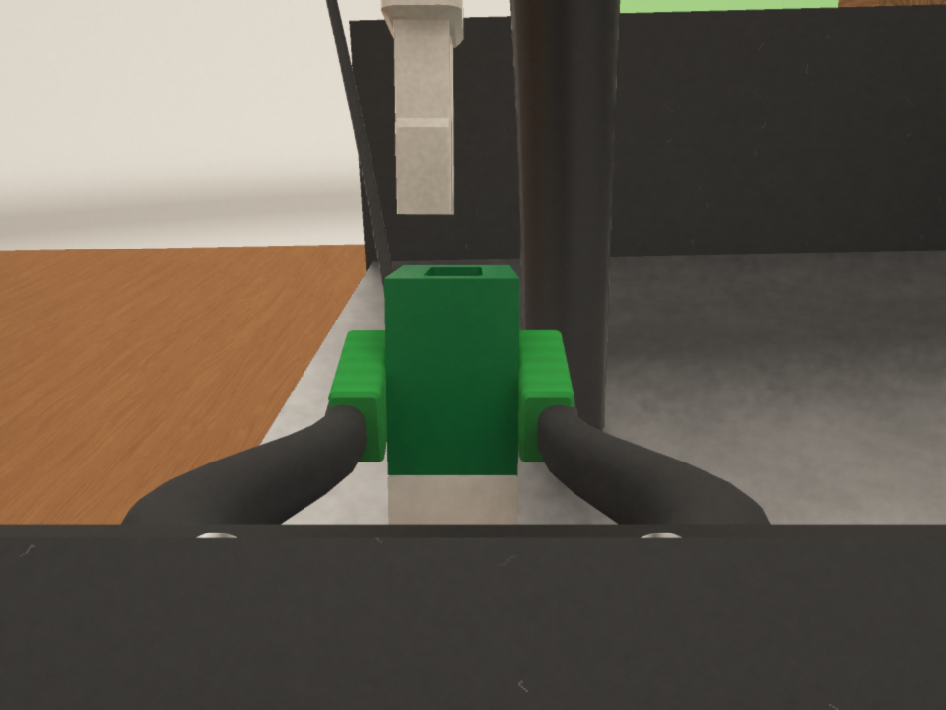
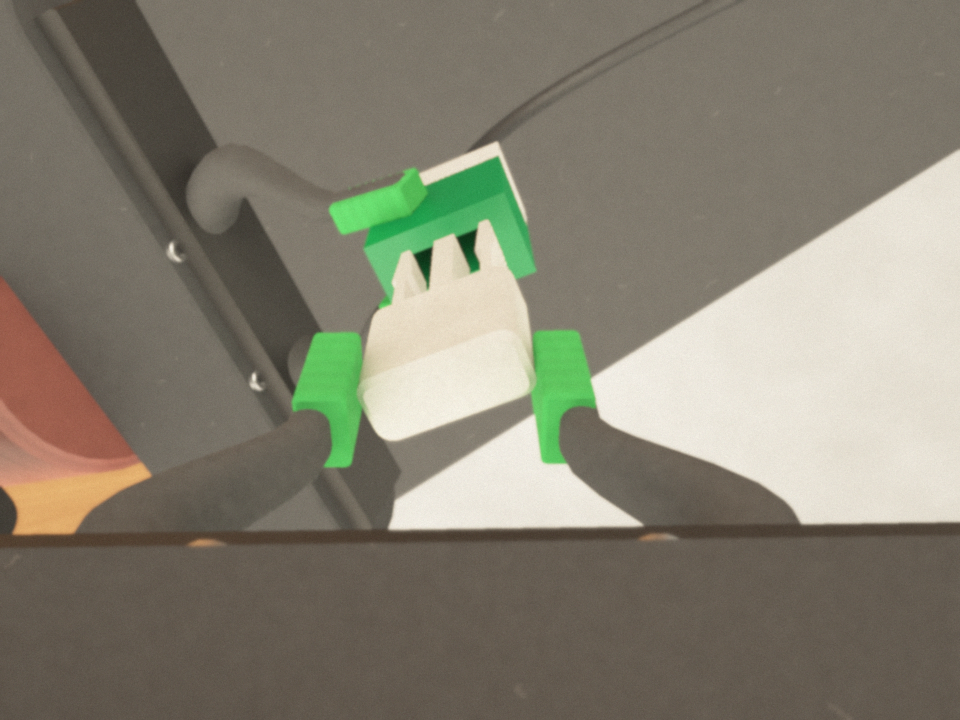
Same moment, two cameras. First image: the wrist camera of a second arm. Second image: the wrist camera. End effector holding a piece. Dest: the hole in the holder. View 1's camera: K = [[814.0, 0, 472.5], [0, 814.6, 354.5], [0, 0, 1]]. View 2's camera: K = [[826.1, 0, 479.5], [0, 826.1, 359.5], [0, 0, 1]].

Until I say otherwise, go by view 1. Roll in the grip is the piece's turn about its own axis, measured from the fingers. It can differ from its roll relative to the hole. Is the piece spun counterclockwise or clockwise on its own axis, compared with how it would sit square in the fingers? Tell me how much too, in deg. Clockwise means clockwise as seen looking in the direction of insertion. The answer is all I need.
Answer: Counterclockwise, 22°
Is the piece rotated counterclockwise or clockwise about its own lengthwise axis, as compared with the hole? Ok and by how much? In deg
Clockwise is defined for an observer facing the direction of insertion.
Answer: 0°
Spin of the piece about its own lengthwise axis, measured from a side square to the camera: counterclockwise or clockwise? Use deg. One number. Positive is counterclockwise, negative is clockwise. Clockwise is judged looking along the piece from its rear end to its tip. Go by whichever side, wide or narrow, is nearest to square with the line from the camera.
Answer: -3
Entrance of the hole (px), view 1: (454, 271)
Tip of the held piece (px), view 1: (427, 214)
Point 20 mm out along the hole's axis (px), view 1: (454, 123)
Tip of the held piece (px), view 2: (452, 254)
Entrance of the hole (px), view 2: (450, 260)
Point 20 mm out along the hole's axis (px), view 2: (448, 305)
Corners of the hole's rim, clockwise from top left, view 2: (395, 260), (490, 223), (505, 259), (412, 295)
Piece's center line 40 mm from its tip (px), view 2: (447, 364)
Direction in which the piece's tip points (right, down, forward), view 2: [-0.01, -0.48, 0.88]
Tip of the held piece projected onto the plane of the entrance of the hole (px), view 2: (452, 238)
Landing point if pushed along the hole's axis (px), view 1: (428, 270)
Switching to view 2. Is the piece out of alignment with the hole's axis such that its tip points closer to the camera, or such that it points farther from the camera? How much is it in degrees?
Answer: 0°
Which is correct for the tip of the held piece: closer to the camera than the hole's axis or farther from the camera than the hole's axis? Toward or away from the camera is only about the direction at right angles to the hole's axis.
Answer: Closer
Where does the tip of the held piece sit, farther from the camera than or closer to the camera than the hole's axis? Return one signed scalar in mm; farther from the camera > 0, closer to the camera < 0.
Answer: -4.3
